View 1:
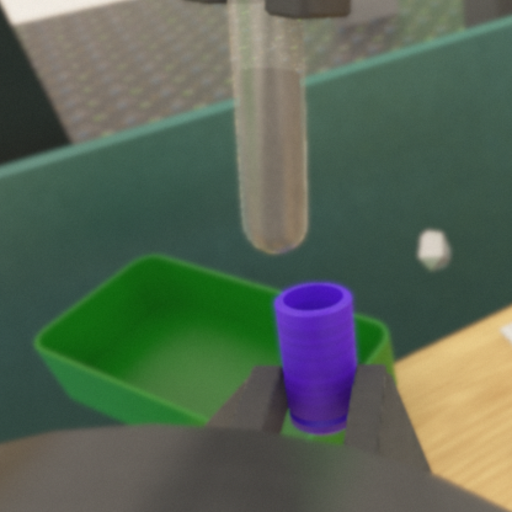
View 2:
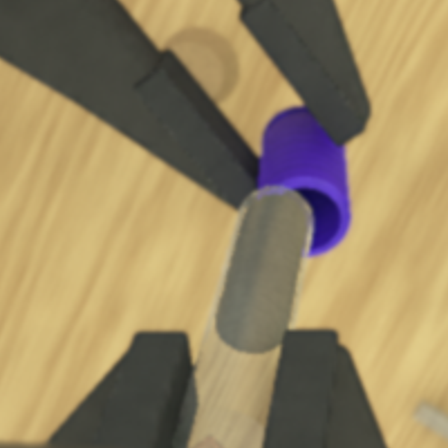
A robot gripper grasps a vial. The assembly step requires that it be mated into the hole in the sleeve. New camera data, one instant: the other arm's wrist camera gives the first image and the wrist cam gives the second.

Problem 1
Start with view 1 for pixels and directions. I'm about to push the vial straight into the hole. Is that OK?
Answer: No. Tilt the vial's back end 4° left and 4° to the far side, pivoting on its leading end. Shift the vial 5 mm right and 8 mm to the far side. Then push it straight in.
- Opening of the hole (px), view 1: (313, 297)
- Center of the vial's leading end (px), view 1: (276, 250)
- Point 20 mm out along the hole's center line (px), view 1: (301, 176)
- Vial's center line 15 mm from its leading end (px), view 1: (272, 145)
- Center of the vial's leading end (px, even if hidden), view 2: (279, 205)
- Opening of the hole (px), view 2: (304, 219)
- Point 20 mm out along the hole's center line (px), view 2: (305, 306)
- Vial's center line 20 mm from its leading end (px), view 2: (256, 301)
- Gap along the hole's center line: 12 mm
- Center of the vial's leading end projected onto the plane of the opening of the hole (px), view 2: (280, 159)
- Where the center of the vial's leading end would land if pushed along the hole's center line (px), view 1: (285, 323)
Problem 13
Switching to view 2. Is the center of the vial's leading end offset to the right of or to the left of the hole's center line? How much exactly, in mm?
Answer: 3 mm left
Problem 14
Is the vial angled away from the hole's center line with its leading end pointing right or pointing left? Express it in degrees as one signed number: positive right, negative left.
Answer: +6
